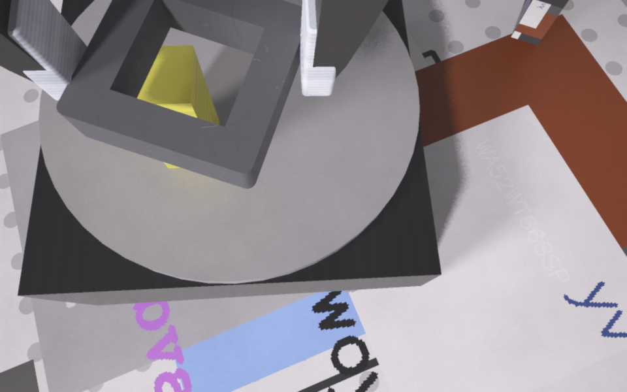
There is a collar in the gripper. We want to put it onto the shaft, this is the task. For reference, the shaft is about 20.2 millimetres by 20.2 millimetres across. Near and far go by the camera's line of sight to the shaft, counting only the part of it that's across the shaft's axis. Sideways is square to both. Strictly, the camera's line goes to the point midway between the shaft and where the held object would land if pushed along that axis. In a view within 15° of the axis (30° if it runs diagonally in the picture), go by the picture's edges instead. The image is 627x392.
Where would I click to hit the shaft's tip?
[157, 74]
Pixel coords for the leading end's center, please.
[199, 85]
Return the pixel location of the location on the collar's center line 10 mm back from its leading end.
[192, 65]
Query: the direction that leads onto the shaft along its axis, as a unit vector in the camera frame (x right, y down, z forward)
[-0.04, 0.31, 0.95]
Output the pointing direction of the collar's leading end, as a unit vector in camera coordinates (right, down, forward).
[-0.08, 0.25, 0.96]
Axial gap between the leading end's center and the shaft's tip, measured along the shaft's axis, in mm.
12 mm
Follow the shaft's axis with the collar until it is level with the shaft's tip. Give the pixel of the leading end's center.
[208, 108]
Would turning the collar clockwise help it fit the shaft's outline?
No.
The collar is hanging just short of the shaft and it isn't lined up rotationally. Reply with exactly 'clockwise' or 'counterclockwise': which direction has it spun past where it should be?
clockwise
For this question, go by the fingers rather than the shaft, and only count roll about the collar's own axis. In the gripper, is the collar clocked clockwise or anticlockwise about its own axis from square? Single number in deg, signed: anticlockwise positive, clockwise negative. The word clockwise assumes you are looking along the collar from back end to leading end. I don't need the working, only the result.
-20
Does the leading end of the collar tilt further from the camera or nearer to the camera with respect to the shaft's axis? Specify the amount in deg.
Further, 4 degrees
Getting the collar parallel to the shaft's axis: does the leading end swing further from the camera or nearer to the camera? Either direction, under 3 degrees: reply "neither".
Nearer
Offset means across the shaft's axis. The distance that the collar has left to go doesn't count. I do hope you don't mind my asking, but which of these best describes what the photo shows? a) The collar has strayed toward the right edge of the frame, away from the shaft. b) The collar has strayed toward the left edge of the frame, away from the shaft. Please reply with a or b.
a
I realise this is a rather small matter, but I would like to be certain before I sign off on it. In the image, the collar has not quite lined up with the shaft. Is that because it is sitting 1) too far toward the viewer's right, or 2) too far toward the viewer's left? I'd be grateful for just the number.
1
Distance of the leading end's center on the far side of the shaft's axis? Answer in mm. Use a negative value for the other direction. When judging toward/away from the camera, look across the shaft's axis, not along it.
-17
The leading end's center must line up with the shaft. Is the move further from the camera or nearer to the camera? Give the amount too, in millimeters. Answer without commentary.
Further, 17 mm
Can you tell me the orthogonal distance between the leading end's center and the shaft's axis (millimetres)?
19 mm
